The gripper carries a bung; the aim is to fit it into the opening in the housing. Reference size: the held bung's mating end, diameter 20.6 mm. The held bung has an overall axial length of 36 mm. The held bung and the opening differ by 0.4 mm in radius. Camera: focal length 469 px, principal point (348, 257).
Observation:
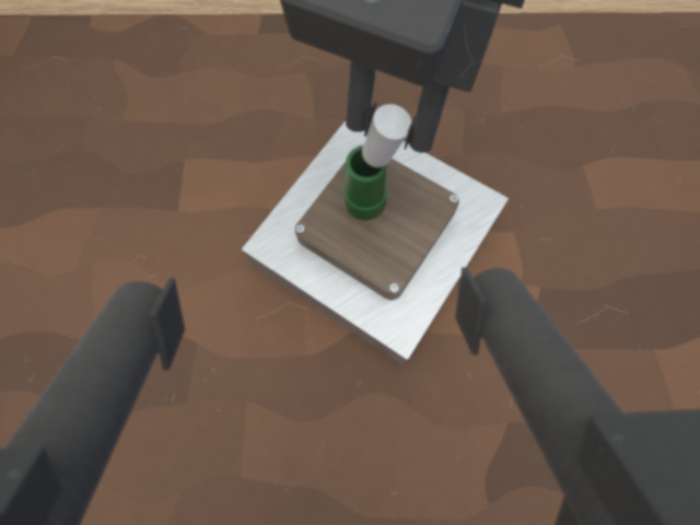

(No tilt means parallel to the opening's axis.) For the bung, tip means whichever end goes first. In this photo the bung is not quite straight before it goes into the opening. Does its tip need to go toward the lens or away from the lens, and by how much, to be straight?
Toward the lens, 3°

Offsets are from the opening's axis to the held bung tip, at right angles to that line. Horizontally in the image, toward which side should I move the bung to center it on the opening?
The left.

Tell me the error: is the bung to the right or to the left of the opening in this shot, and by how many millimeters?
To the right, 6.3 millimeters

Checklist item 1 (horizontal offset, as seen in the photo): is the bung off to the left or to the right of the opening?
Right

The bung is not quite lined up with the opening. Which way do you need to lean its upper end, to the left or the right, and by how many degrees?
To the left, 12°

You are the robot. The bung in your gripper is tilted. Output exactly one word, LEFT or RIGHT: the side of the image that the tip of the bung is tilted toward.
LEFT

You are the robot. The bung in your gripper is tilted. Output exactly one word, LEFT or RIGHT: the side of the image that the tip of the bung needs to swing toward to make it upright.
RIGHT

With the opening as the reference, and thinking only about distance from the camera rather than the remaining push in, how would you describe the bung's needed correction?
Closer to the camera
